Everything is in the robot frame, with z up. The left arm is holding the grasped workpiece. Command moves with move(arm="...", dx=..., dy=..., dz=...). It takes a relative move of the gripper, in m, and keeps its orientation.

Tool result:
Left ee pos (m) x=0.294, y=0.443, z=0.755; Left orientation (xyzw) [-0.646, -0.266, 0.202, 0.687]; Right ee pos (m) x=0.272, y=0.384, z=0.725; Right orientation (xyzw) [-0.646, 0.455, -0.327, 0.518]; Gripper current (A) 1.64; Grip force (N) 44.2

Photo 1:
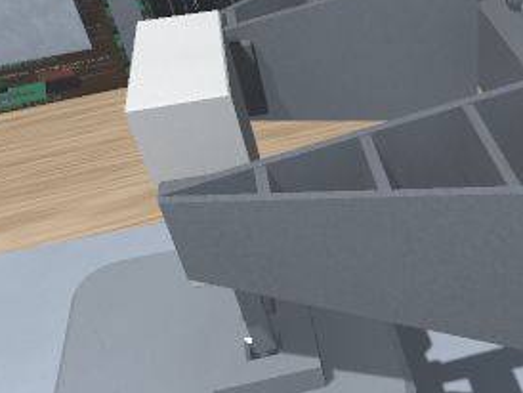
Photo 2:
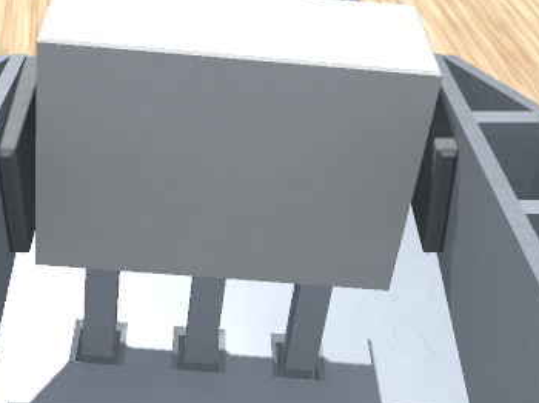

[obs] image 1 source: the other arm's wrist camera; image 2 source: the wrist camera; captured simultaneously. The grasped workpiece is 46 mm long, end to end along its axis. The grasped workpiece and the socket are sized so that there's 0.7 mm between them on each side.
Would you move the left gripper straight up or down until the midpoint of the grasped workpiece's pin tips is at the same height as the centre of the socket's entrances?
move(arm="left", dx=0.000, dy=0.000, dz=0.000)
